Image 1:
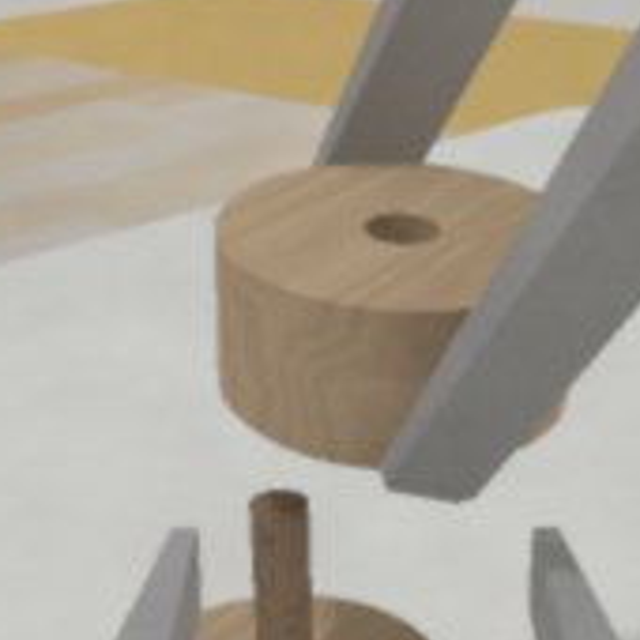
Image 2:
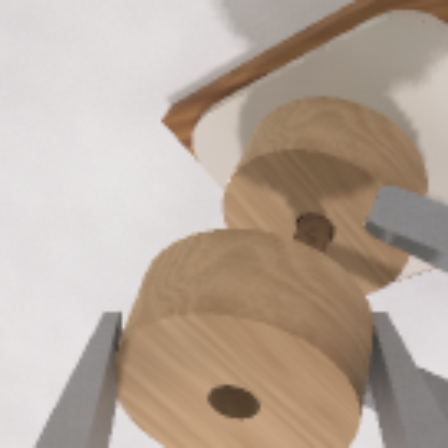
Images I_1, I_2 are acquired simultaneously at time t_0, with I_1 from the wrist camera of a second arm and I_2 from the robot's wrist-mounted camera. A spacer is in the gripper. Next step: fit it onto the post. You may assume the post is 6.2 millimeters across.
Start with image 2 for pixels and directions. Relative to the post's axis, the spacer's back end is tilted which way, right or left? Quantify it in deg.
6° right
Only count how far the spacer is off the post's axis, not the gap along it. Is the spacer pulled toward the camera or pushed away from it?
pulled
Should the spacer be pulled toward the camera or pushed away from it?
pushed
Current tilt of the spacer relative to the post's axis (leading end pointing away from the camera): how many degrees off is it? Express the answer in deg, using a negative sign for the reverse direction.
3
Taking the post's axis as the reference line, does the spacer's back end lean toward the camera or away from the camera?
Toward
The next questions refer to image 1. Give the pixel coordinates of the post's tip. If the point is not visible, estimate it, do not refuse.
(279, 502)
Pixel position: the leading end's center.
(392, 380)
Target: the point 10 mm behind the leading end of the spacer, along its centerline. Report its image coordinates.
(398, 288)
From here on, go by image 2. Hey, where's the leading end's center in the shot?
(256, 316)
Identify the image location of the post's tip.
(280, 314)
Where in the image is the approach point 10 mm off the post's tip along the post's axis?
(262, 360)
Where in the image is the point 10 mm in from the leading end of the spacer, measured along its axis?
(242, 368)
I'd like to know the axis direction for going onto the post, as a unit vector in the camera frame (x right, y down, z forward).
[0.32, -0.73, 0.60]
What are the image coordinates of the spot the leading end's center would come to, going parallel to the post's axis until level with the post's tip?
(279, 261)
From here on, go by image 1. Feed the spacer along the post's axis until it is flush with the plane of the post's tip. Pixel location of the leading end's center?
(392, 485)
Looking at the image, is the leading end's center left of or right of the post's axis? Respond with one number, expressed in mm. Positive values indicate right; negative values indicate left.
11.7
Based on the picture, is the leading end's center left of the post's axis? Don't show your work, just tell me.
No
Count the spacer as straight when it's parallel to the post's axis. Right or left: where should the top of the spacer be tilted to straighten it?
left
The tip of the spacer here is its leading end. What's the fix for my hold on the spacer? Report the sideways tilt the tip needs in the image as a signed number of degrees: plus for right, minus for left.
2°
